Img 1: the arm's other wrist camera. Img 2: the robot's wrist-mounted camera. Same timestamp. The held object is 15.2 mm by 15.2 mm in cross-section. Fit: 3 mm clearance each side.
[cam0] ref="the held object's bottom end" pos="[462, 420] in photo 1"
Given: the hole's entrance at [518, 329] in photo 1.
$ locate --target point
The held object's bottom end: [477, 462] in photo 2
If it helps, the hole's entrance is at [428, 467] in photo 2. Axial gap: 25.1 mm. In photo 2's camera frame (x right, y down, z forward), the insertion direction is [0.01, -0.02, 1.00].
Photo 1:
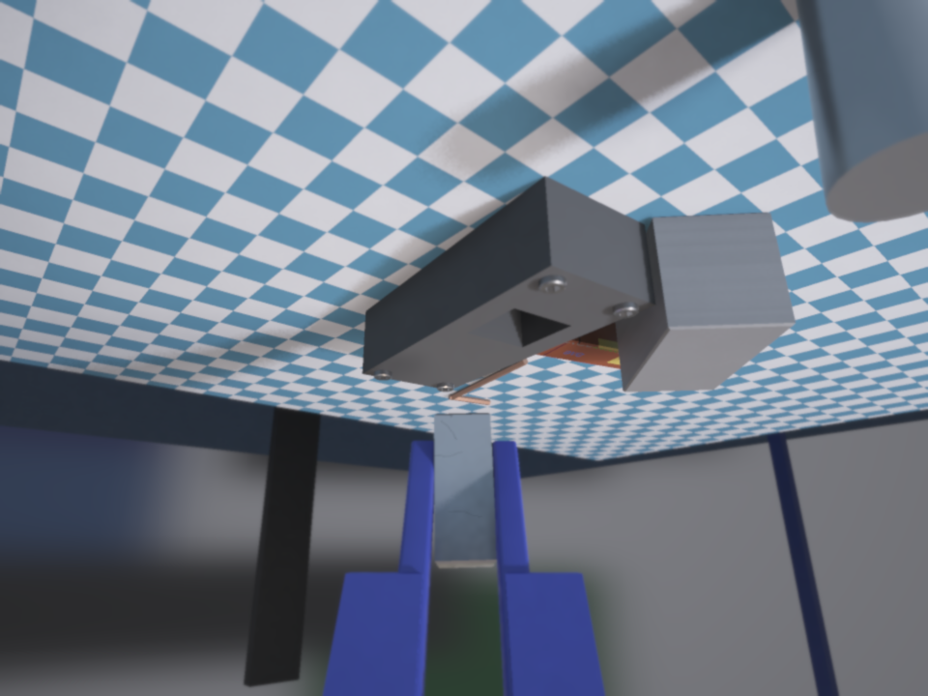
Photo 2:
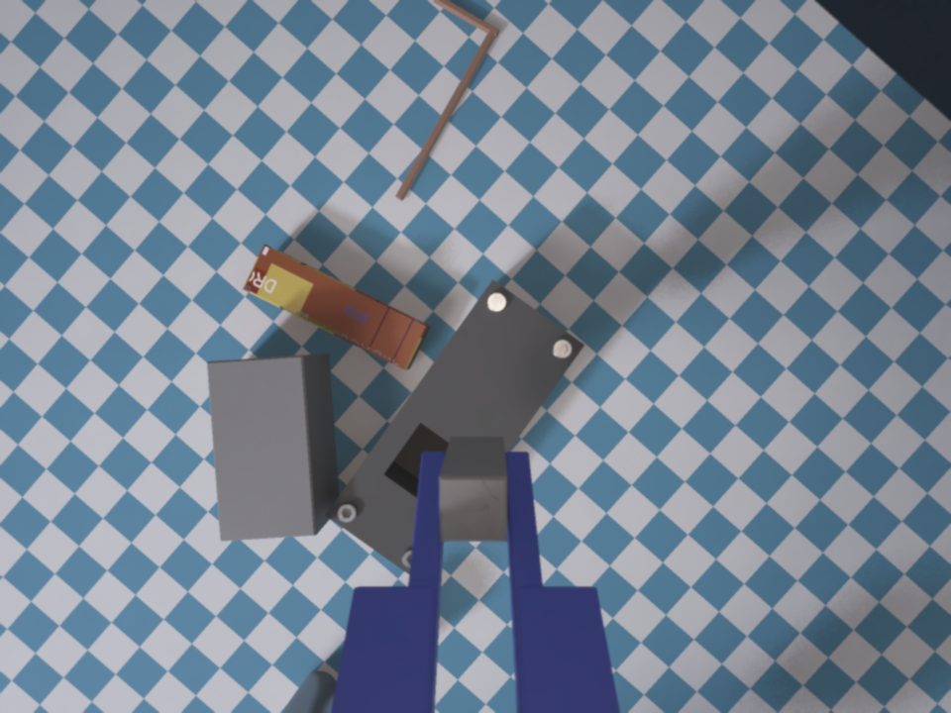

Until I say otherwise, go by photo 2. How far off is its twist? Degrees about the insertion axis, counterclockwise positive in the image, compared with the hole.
+35.4

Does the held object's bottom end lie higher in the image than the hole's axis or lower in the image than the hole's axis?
higher

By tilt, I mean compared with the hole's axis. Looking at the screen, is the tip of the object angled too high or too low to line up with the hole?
Too high

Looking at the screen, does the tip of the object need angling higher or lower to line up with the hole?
Lower

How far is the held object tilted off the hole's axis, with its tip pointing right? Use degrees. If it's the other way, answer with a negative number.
1.0

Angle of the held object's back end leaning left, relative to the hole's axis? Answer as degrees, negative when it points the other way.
1.0

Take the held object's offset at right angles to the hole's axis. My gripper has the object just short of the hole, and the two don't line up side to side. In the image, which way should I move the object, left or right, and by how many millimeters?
Left, 16.5 mm
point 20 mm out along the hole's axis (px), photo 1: [521, 396]
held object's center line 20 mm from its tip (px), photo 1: [464, 492]
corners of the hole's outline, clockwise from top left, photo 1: [467, 333], [514, 308], [571, 325], [522, 347]
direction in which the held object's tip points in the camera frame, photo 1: [-0.03, -0.91, 0.42]
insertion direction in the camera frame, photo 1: [-0.01, -0.94, 0.35]
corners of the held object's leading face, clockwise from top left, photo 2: [453, 438], [501, 438], [501, 485], [453, 485]
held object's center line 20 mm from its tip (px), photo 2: [475, 483]
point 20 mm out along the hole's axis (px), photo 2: [422, 481]
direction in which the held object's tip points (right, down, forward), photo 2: [0.03, -0.10, 0.99]
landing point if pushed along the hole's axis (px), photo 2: [477, 446]
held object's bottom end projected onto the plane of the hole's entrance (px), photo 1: [461, 338]

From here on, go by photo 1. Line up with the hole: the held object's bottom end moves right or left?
right

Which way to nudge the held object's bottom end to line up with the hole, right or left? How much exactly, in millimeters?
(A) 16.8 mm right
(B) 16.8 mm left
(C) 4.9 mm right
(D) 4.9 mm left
A
